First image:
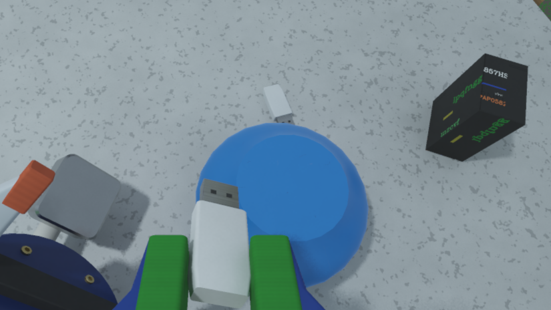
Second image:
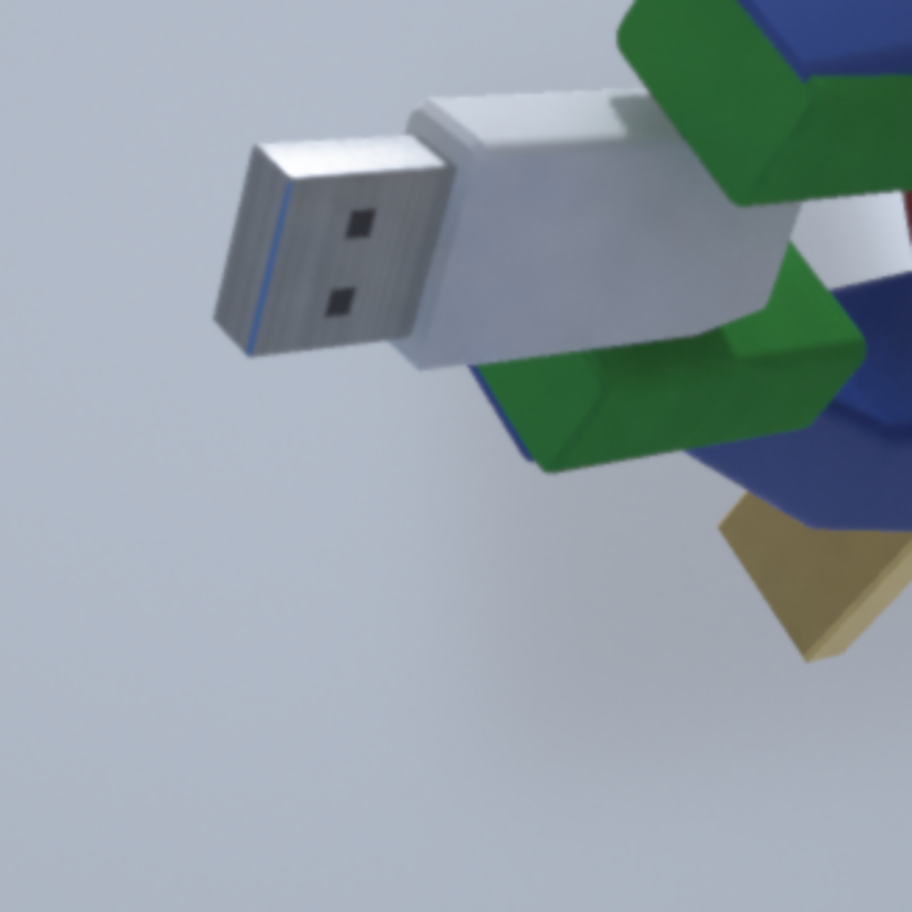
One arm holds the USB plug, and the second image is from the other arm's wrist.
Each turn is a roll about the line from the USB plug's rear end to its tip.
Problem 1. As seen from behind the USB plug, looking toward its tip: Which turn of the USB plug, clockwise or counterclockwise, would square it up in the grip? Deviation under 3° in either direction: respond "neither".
counterclockwise
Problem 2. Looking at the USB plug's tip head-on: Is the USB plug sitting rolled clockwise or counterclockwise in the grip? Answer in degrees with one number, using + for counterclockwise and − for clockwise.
18
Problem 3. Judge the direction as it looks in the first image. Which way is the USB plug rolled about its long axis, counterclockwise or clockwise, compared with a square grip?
clockwise
